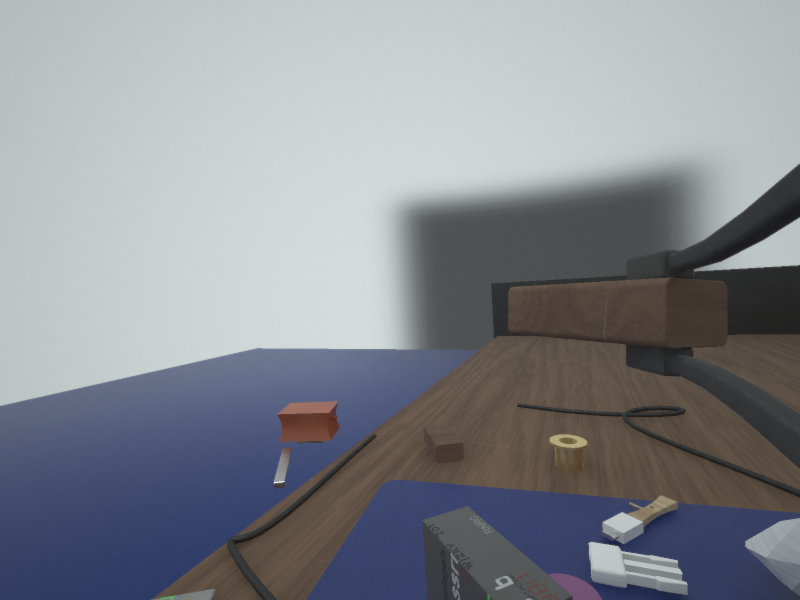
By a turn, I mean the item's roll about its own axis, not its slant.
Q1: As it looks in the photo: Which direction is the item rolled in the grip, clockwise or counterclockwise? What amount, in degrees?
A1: 0°

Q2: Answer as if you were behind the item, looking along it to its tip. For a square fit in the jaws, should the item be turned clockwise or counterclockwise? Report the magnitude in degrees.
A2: 0°
